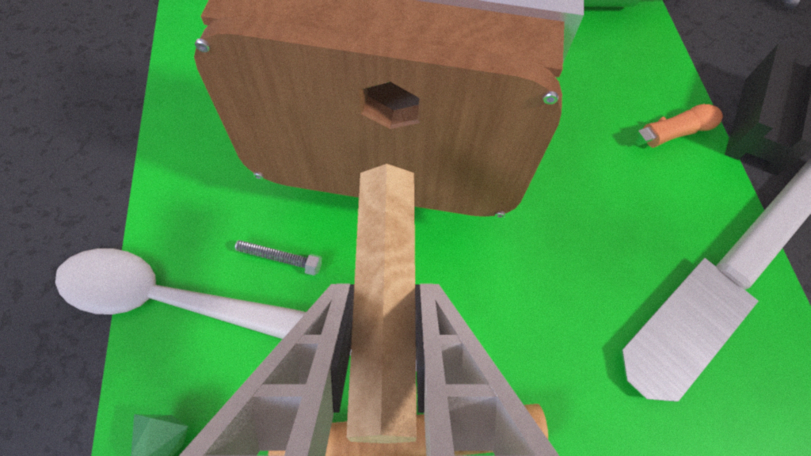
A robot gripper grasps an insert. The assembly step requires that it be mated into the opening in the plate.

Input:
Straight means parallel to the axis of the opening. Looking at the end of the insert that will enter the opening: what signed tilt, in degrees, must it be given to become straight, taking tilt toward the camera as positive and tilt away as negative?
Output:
4°
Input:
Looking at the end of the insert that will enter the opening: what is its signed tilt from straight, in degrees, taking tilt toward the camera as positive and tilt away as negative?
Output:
-4°
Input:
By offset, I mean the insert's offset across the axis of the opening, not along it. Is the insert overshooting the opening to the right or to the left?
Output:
right
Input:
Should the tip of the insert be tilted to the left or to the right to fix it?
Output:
The tip should be tilted to the right.
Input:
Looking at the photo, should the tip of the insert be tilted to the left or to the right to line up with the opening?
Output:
To the right.
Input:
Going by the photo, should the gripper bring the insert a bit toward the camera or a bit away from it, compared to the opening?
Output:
A bit toward the camera, 1 mm.
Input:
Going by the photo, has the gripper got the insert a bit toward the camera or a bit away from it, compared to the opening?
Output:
A bit away from the camera, 1 mm.
